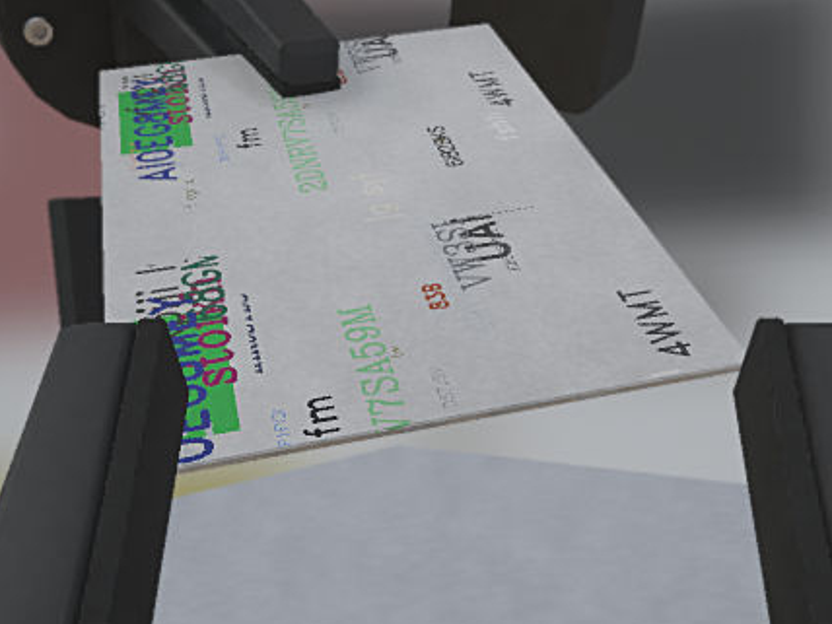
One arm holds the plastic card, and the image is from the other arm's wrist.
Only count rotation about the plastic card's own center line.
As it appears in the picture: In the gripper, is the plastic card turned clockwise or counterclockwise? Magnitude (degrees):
7° counterclockwise

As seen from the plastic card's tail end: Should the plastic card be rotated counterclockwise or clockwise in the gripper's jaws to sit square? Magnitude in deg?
7° counterclockwise

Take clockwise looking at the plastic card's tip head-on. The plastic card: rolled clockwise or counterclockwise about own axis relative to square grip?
counterclockwise
